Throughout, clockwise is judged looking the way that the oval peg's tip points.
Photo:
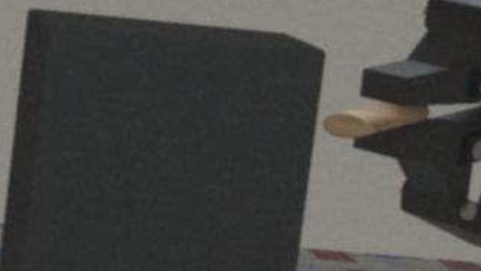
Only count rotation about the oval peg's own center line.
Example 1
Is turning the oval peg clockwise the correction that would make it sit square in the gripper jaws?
no
